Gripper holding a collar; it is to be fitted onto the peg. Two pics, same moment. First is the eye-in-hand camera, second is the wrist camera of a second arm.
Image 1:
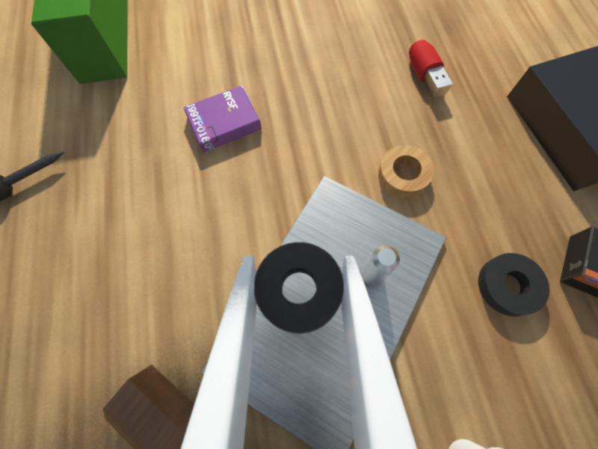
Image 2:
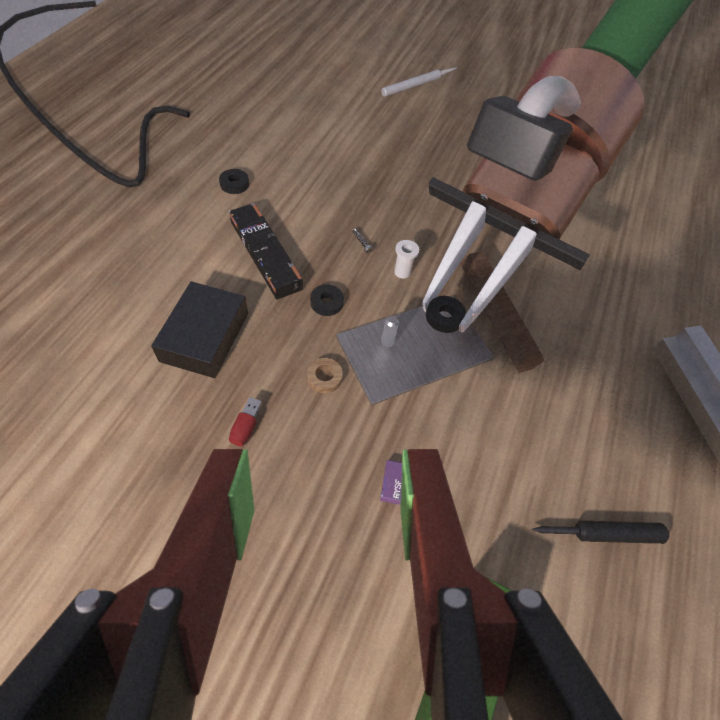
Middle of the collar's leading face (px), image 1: (299, 289)
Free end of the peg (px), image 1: (387, 256)
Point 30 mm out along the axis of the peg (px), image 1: (412, 224)
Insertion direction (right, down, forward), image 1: [0.01, 0.36, 0.93]
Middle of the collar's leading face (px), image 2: (444, 317)
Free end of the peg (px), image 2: (392, 319)
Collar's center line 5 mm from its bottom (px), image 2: (446, 312)
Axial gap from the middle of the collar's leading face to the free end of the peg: 12.7 mm
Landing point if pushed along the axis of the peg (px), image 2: (440, 329)
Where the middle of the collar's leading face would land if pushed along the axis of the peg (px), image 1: (299, 296)
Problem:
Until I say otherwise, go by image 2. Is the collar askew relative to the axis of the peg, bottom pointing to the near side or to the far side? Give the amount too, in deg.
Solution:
Near side, 0.5 deg
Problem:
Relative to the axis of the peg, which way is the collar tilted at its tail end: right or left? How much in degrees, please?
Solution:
Right, 0.7 deg
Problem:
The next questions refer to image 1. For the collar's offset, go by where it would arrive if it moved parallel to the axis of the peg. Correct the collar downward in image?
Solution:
No
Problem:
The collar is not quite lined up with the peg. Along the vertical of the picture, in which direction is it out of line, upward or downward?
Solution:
Downward
